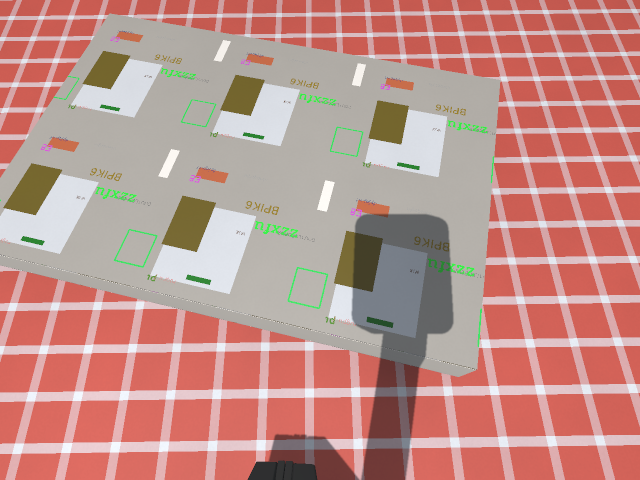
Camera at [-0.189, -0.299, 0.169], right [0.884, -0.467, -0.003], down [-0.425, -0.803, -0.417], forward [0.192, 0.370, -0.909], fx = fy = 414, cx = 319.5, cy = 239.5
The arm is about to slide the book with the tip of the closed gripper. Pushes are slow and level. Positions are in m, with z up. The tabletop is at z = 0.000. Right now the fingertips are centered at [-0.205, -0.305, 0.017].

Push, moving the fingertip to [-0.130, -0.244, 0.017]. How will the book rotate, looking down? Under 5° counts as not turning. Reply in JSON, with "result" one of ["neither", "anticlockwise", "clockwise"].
{"result": "anticlockwise"}
